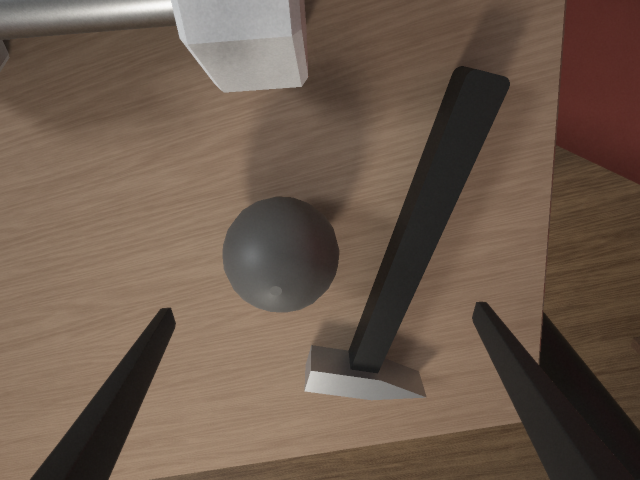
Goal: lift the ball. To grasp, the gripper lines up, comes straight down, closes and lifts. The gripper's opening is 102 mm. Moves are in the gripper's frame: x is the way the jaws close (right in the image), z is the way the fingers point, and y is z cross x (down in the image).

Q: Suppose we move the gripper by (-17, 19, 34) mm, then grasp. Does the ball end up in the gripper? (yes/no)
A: no
